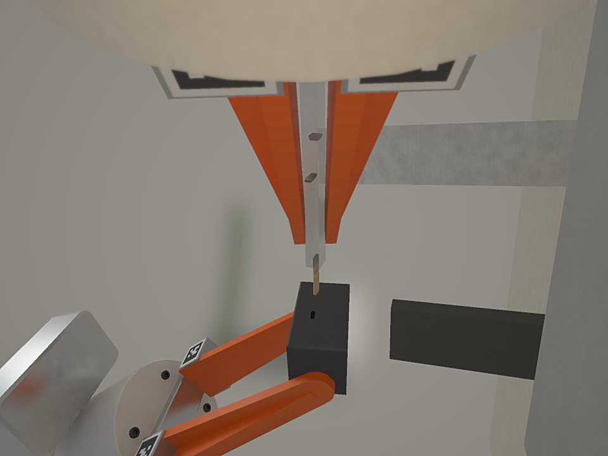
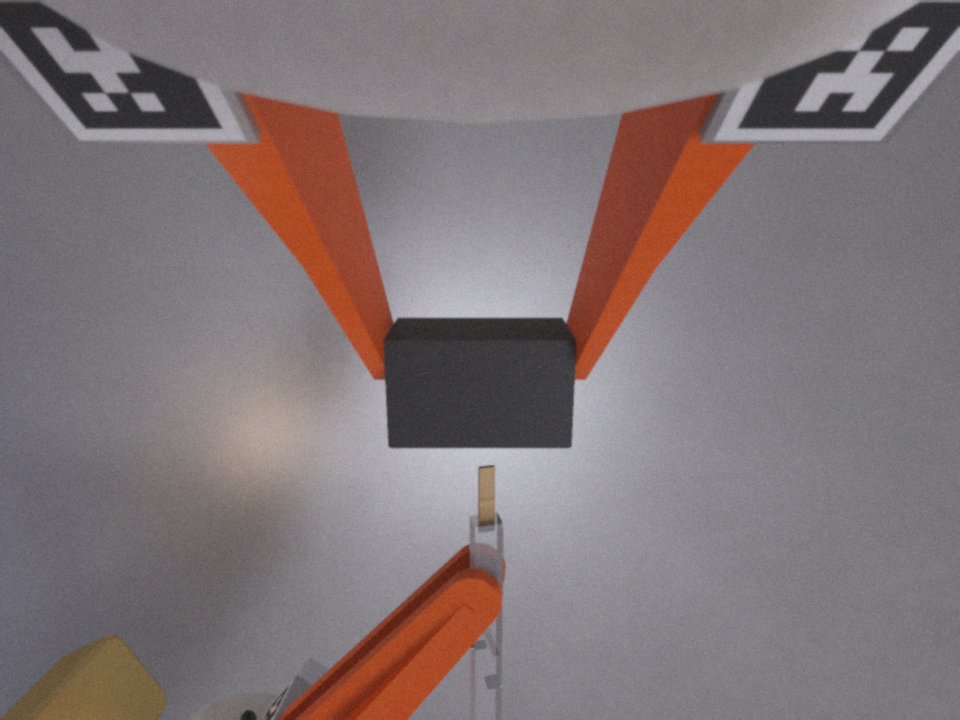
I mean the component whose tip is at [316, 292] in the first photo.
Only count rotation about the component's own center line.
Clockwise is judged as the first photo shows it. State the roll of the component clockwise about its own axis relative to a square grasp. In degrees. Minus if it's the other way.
21.0
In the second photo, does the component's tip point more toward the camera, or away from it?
Toward
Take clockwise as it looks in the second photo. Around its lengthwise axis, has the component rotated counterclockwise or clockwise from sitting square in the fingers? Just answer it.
Counterclockwise
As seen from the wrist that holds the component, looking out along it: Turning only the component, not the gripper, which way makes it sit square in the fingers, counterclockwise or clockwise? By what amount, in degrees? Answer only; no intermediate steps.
Counterclockwise, 21.0°
